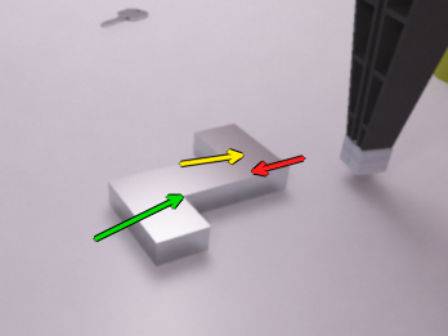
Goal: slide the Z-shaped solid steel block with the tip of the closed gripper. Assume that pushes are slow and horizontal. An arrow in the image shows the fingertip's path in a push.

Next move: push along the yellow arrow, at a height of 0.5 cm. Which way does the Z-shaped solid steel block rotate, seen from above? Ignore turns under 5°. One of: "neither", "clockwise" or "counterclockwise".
clockwise
